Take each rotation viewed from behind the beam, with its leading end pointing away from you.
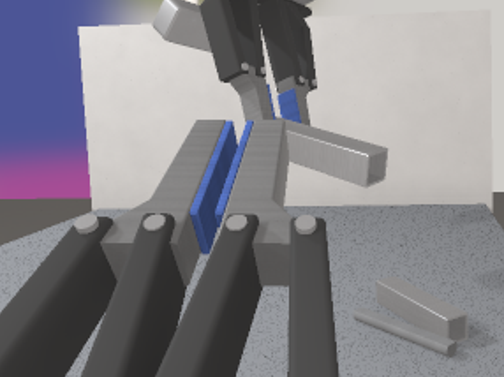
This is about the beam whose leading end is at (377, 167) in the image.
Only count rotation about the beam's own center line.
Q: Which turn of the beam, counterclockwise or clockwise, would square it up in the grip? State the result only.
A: counterclockwise

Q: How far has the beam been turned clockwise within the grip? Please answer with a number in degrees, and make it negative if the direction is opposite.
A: 14
